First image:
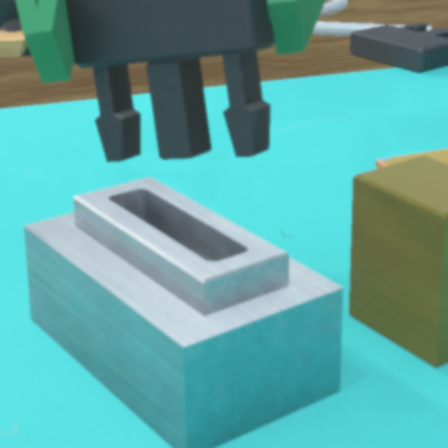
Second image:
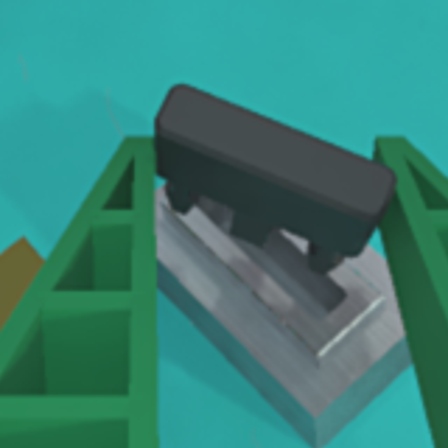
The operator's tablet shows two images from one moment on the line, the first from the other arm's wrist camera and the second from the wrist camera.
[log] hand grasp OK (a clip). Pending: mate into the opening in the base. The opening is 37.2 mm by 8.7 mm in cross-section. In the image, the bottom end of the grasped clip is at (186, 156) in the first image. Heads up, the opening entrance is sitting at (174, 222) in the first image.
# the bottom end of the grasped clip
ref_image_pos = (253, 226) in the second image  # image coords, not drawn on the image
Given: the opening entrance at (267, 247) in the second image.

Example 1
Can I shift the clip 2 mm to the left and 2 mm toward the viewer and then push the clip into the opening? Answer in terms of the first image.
No. Tilt the clip's rear end 6° to the right and 11° toward the viewer, pivoting on its leading end. Turn it 25° clockwise, as seen from its rear end. Then make that move, and slide it straight in.
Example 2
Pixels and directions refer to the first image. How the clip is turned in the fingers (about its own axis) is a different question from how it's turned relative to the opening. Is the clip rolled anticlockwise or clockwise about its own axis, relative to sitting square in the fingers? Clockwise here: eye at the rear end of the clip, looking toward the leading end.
clockwise
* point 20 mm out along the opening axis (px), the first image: (171, 120)
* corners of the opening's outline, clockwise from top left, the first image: (105, 197), (143, 187), (252, 250), (211, 263)
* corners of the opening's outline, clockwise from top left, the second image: (191, 202), (222, 177), (350, 295), (318, 324)
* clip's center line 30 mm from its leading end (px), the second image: (268, 170)
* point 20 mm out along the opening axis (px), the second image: (262, 197)
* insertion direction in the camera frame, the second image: [0.14, 0.58, 0.80]
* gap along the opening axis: 13 mm
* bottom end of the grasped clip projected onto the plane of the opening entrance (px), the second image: (257, 256)
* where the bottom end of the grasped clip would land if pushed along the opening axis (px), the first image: (187, 218)
